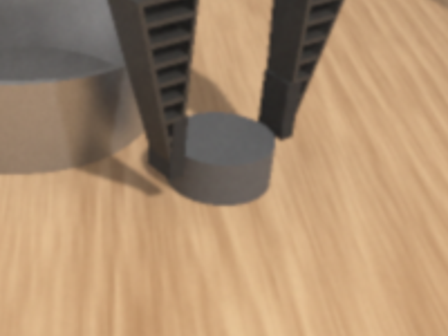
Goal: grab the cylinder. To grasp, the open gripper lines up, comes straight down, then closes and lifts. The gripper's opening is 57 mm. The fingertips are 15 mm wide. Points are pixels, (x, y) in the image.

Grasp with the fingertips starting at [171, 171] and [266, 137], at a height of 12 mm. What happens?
It's held firmly, and lifts cleanly.
